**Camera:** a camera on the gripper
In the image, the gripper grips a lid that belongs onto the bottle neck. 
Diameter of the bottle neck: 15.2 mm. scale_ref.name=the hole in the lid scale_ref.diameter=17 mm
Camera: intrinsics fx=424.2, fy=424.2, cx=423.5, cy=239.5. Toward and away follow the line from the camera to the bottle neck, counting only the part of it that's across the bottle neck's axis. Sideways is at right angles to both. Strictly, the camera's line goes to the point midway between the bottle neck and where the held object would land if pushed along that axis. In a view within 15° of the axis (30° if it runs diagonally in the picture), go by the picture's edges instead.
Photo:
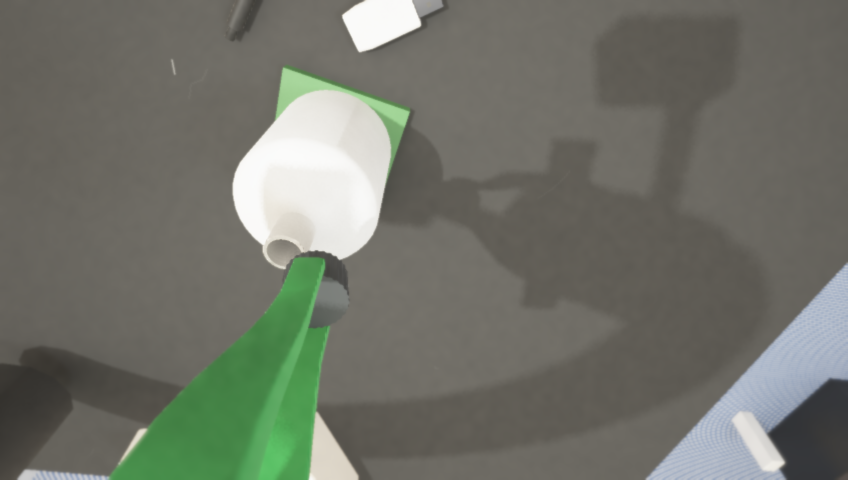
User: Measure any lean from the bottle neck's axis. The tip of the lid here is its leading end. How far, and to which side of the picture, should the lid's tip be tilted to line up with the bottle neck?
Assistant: 8.9° to the right

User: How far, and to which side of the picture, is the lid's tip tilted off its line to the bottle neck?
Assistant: 8.9° to the left

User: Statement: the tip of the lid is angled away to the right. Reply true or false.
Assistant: false

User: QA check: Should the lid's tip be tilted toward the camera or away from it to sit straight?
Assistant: The tip should be tilted 9.4° toward the camera.

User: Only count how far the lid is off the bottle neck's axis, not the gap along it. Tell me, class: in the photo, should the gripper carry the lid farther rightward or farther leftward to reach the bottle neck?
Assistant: It should carry it farther leftward.
